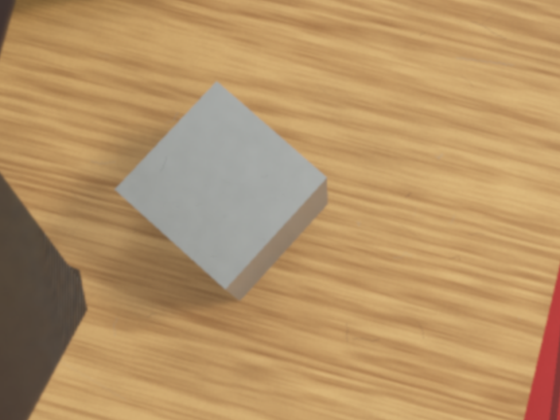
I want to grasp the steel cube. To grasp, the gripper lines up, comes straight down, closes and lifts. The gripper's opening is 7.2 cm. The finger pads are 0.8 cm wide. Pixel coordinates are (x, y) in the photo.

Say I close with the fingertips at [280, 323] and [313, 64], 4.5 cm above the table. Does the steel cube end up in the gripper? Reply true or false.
false
